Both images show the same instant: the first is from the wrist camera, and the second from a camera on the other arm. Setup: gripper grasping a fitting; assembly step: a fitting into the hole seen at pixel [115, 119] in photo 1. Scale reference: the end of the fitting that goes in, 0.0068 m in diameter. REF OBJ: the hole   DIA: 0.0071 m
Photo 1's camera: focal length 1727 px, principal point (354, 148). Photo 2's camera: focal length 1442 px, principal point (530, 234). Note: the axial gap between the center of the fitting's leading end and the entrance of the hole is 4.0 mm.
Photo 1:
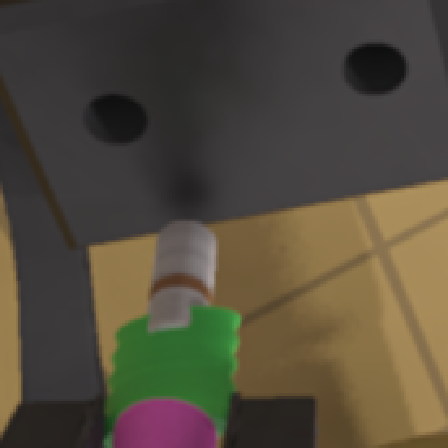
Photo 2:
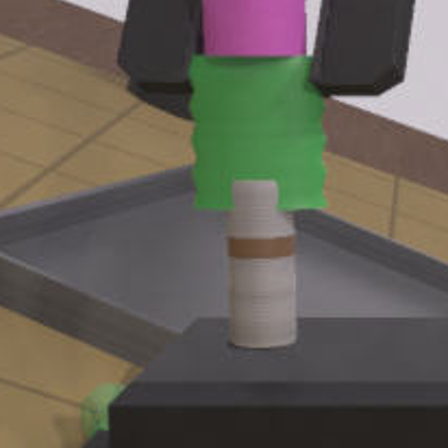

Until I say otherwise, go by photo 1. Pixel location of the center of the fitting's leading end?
(186, 242)

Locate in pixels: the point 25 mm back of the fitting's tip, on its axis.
(169, 400)

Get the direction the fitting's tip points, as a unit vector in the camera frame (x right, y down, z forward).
[-0.01, -0.60, 0.80]

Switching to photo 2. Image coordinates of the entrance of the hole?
(258, 343)

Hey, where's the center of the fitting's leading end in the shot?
(263, 341)

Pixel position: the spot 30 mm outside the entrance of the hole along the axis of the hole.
(250, 83)

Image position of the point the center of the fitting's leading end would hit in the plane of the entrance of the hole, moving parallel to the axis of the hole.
(264, 378)

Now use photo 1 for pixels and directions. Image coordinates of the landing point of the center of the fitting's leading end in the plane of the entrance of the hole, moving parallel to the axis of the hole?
(188, 219)

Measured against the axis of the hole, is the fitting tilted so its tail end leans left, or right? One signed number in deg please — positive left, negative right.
1

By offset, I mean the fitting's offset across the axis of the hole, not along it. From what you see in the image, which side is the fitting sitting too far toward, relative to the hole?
The right

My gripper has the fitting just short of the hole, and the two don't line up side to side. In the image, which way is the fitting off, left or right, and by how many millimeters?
Right, 9 mm

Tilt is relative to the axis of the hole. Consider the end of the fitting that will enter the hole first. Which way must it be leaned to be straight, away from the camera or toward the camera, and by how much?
Toward the camera, 2°

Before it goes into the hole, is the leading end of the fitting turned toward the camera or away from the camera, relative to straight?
away

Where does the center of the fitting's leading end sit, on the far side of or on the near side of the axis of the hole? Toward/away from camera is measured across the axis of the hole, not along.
Far side

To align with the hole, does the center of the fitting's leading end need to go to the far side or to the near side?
Near side

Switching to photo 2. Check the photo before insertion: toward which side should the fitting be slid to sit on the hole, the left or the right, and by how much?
The left, 1 mm
